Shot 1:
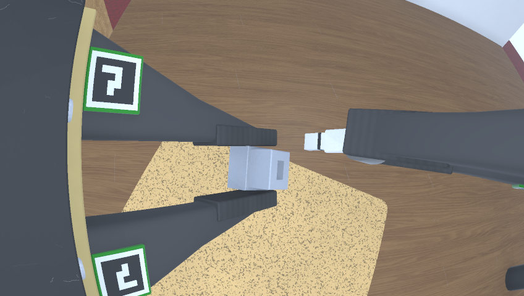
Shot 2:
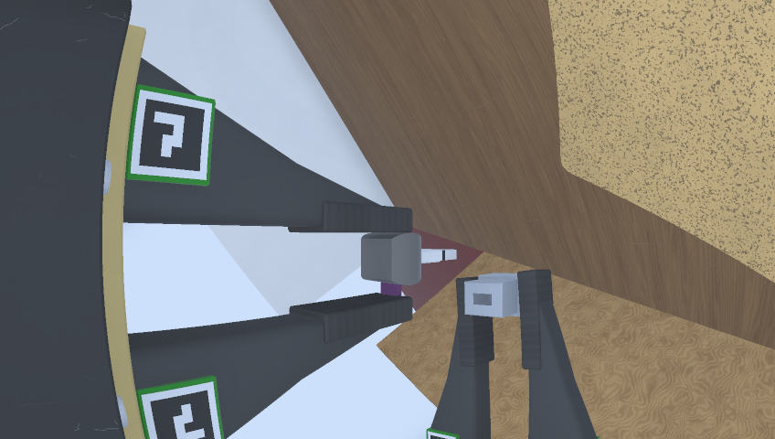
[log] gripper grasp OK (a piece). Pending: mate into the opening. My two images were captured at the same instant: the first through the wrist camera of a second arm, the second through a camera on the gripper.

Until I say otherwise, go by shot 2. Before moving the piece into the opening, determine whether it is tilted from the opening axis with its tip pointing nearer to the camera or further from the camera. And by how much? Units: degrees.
1° nearer
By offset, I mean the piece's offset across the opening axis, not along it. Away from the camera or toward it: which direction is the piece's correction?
Toward the camera.
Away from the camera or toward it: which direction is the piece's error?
Away from the camera.
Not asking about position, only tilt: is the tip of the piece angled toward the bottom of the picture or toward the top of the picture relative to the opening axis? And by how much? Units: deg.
1° up
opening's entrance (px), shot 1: (280, 170)
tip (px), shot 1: (306, 142)
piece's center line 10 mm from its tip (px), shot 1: (325, 141)
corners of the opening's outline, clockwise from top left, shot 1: (277, 160), (284, 161), (282, 179), (276, 179)
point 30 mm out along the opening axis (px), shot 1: (348, 174)
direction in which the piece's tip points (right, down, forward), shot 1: [-0.72, 0.02, 0.69]
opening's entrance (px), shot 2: (482, 299)
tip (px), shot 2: (449, 254)
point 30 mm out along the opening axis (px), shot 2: (427, 311)
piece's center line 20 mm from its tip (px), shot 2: (412, 256)
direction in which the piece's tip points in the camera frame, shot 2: [0.73, 0.03, 0.68]
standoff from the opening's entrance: 1.2 mm
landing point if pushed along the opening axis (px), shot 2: (451, 253)
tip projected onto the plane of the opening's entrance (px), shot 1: (304, 142)
